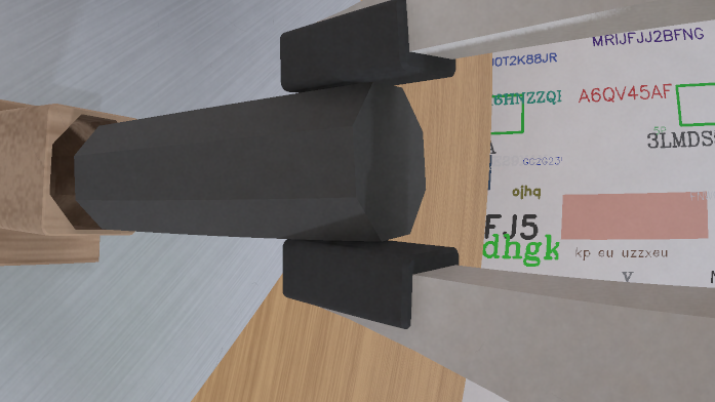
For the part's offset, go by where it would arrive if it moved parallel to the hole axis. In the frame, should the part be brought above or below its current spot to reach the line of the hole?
Above
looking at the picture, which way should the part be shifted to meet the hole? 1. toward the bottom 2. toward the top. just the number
2
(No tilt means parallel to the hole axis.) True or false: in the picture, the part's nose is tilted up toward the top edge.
False
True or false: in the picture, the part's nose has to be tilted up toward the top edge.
True
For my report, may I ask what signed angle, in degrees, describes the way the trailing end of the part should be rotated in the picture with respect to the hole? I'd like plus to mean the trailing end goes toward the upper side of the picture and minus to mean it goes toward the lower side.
-2°
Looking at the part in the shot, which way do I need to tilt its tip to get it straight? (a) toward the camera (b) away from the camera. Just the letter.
a
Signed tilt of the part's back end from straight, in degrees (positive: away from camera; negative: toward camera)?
-7°
